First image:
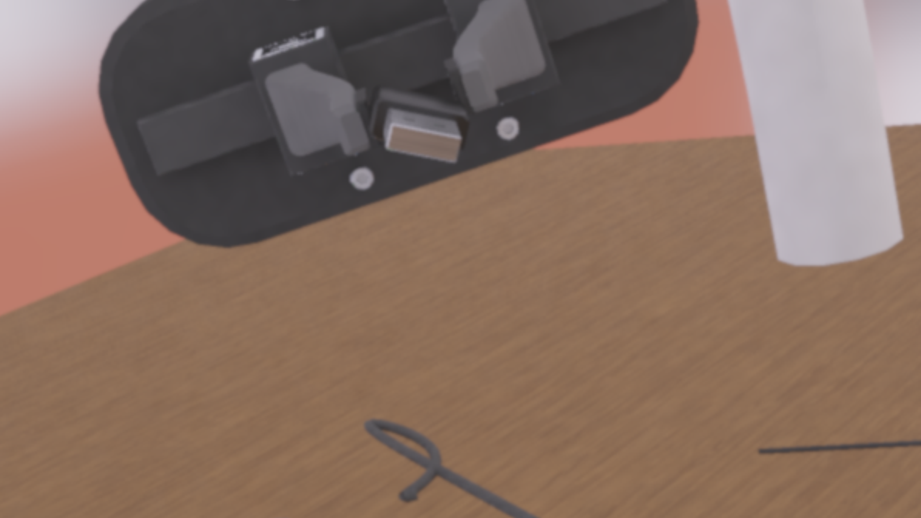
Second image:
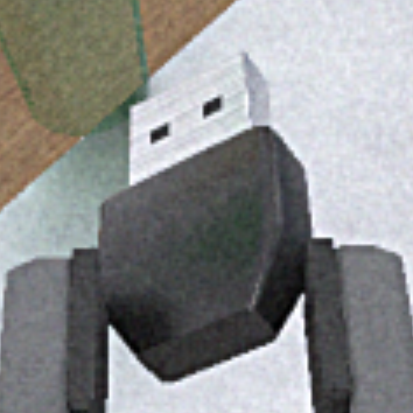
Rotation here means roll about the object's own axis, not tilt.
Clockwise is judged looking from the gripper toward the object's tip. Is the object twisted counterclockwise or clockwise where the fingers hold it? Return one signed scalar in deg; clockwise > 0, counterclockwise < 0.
-31

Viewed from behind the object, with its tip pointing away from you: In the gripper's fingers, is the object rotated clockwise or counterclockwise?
Counterclockwise

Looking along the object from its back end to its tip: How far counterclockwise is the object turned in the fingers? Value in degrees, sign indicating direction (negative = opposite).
31

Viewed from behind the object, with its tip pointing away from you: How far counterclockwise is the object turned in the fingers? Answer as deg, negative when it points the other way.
31

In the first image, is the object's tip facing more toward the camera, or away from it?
Toward
